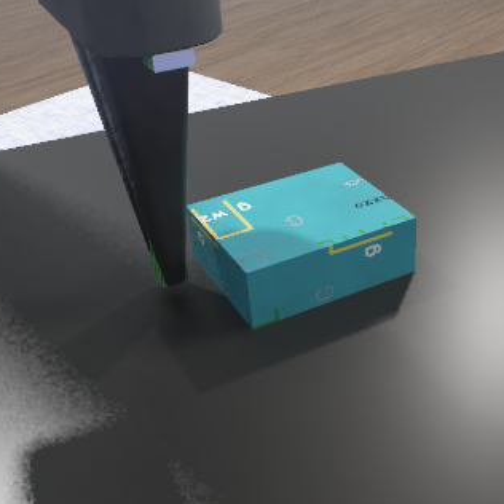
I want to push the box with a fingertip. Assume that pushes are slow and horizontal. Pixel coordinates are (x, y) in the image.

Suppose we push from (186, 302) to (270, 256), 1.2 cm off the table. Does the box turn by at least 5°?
No.
